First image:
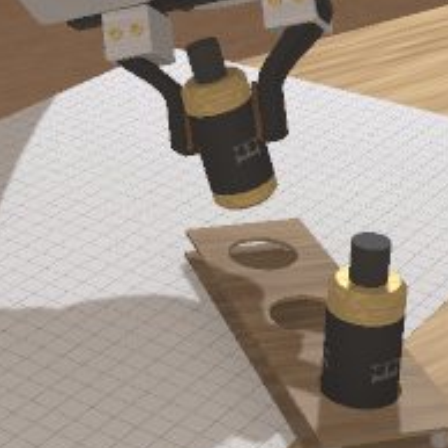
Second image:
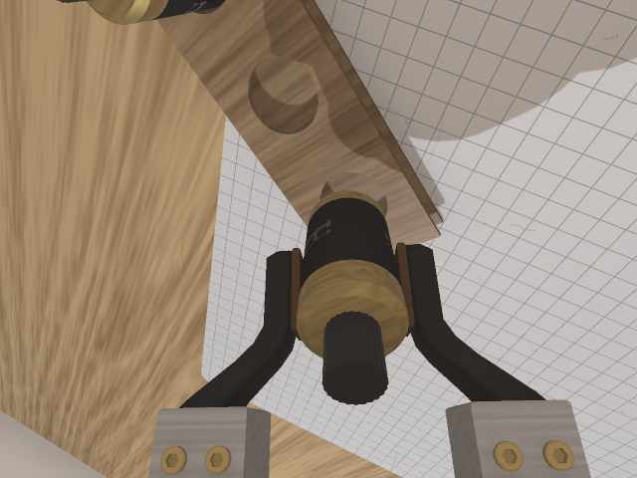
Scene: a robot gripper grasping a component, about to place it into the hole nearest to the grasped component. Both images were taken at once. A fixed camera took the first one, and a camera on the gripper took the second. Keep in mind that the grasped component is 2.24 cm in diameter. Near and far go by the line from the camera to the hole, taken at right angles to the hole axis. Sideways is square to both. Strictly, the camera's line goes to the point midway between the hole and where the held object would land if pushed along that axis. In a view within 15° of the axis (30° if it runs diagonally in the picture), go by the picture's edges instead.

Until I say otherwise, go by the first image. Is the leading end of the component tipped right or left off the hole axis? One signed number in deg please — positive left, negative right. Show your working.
Leading end at (247, 197)
50 mm back along its center line: (207, 62)
If it were straight, that would be at (253, 58)
The difference has a component of 46.6 px left
At about 3.05 px/mm, that's 46.6 / 3.05 = 15.3 mm
Its tail end leans asin(15.3 / 50) = 18° that way, so its leading end points right
Answer: -18
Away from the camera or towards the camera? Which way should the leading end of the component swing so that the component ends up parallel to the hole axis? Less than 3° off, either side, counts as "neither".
neither
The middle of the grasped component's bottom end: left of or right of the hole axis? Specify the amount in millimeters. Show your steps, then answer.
Leading end at (247, 197), hole at (262, 253)
Gap along the axis ≈ 24.5 mm
Pushed straight in, it lands at (244, 261)
Its miss has a component of 18.1 px left
Scale that way ≈ 2.88 px/mm
Offset = 18.1 / 2.88 = 6.3 mm
Answer: left, 6.3 mm
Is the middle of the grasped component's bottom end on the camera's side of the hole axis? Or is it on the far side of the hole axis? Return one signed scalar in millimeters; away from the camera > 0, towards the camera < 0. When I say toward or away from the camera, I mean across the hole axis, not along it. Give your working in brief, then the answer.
The first image: leading end at (247, 197), hole at (262, 253)
The second image: leading end at (346, 222), hole at (353, 203)
Let g be the gap along the axis, d the offset away from the first image's camera, and s the offset to the right in the first image
s ≈ -6.3 mm
In the first image it looks 18.7 mm out along the axis: 0.89 g + 0.46 d = 18.7
In the second image it looks 1.0 mm across the axis (right is positive): 0.61 d - 0.79 s = 1.0
Solving: g = 24.4 mm, d = -6.5 mm
Answer: -6.5
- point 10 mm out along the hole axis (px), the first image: (264, 227)
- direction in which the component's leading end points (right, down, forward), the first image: [0.30, 0.90, 0.32]
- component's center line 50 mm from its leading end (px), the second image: (353, 353)
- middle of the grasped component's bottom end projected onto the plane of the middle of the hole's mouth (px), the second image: (366, 185)
